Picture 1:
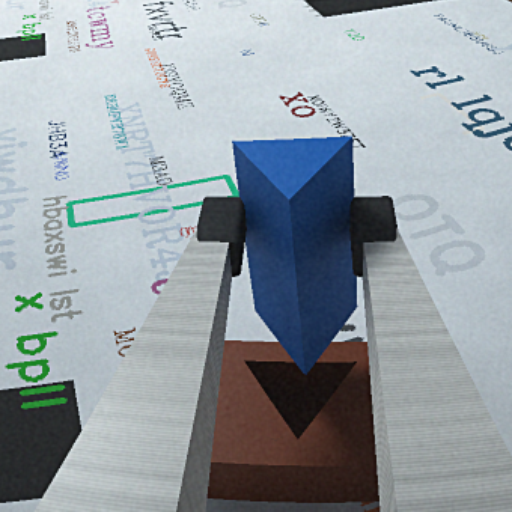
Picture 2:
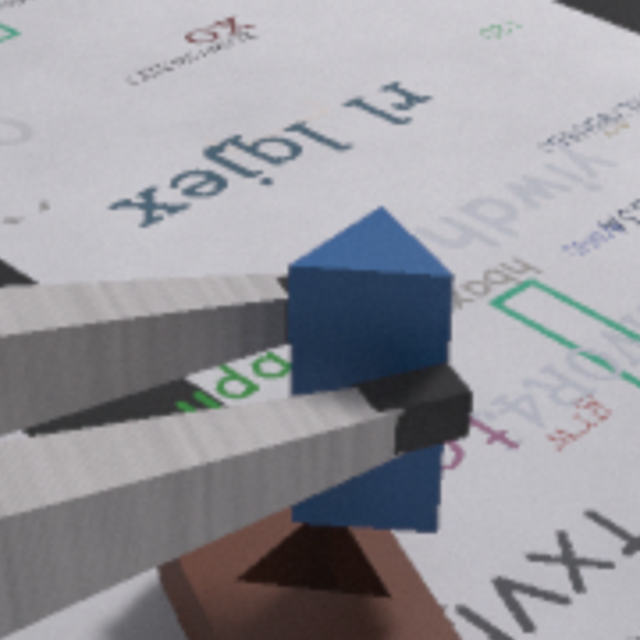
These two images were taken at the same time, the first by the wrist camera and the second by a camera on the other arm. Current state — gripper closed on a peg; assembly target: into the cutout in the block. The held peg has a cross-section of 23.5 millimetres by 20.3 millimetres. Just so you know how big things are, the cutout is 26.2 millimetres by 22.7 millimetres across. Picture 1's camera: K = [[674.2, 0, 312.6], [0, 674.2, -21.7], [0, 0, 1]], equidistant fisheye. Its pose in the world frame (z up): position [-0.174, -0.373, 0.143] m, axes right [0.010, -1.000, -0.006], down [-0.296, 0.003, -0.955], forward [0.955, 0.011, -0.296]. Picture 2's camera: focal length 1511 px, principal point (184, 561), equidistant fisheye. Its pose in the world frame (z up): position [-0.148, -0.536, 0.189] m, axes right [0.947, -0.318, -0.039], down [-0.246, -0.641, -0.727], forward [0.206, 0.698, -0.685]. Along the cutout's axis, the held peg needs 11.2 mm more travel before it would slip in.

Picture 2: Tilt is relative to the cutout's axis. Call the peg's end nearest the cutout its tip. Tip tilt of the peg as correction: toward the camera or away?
As correction, the tip should be tilted 2.5° away from the camera.
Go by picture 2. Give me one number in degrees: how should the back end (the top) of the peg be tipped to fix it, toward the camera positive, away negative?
+2.5°
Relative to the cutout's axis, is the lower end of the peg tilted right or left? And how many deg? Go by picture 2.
0.9° right
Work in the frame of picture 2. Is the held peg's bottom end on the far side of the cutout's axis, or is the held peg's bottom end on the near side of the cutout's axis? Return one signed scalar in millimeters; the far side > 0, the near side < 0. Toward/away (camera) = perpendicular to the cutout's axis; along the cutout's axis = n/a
2.0
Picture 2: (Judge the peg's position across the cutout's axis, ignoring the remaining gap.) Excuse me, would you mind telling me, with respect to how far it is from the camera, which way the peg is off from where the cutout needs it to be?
Too far from the camera
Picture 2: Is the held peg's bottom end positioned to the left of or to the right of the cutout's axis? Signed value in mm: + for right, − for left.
7.6
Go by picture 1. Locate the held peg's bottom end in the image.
(305, 330)
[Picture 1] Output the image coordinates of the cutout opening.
(299, 386)
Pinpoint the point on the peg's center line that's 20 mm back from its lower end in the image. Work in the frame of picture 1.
(300, 265)
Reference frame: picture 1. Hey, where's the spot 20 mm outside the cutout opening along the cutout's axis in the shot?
(297, 328)
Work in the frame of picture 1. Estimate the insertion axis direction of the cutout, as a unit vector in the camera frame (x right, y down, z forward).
[0.01, 0.96, 0.30]
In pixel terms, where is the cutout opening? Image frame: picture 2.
(319, 558)
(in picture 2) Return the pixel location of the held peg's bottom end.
(368, 501)
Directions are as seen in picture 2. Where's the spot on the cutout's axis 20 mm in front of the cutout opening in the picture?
(322, 465)
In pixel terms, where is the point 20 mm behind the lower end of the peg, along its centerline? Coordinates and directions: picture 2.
(371, 400)
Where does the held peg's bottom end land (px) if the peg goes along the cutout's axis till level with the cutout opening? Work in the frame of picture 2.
(365, 552)
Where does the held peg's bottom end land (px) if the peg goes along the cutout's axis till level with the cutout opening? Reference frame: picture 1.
(306, 361)
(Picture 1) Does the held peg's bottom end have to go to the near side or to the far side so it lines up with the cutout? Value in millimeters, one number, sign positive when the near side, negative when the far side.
7.7
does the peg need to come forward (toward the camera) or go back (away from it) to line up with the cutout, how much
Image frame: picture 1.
forward, 7.7 mm
